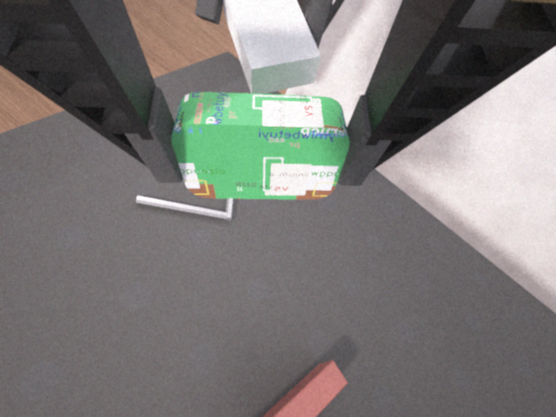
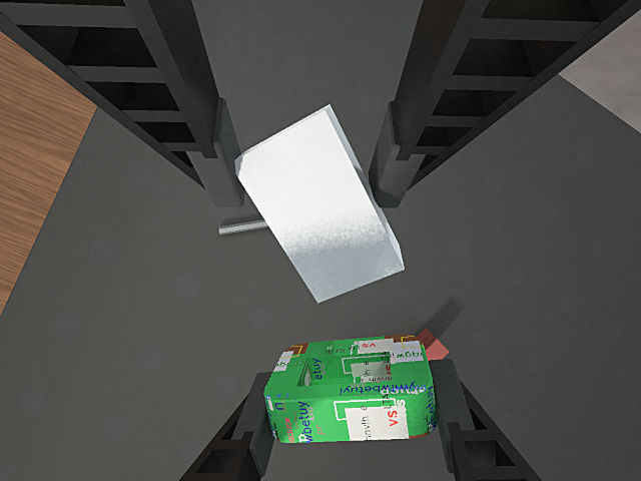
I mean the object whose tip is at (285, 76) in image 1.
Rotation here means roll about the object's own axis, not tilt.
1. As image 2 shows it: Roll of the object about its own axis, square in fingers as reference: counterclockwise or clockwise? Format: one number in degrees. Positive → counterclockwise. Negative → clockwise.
-9
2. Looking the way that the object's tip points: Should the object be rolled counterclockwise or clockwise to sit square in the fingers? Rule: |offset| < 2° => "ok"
counterclockwise
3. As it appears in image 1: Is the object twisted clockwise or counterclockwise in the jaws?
counterclockwise
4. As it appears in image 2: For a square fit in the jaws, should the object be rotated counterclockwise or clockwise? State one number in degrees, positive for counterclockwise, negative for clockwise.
9
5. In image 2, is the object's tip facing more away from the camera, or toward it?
away
